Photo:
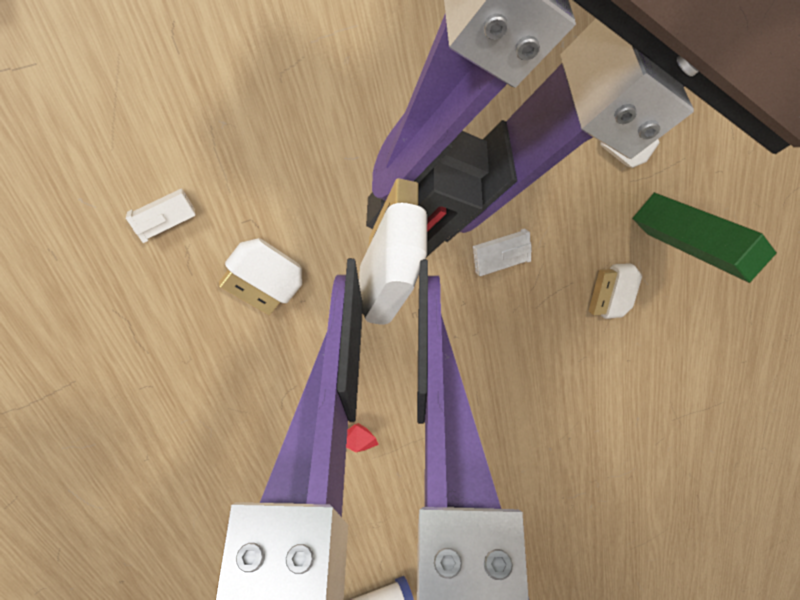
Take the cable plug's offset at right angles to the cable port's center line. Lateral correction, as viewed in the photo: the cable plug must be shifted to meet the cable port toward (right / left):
Right

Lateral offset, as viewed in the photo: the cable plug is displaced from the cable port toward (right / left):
Left

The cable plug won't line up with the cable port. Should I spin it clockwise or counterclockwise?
Spin it 11° clockwise.

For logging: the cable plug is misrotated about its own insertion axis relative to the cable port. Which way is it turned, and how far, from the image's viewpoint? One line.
counterclockwise 11 degrees

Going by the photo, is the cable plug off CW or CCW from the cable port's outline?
It's off 11° CCW.

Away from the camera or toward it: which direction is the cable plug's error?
Toward the camera.

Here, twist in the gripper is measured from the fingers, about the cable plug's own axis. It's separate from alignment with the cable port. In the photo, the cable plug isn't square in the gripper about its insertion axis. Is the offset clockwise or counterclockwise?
Clockwise

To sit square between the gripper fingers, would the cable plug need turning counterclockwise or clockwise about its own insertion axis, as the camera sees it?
Counterclockwise

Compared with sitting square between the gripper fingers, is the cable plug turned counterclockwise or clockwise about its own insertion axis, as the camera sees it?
Clockwise
